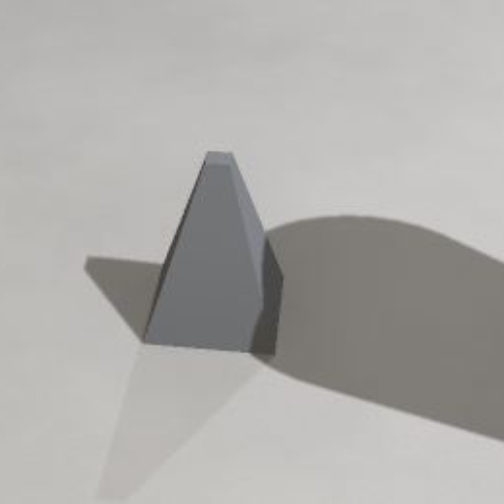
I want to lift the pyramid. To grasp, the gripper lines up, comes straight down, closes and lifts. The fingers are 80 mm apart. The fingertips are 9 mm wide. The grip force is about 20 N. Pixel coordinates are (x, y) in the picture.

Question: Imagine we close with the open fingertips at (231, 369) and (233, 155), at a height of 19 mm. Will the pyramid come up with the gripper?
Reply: Yes.
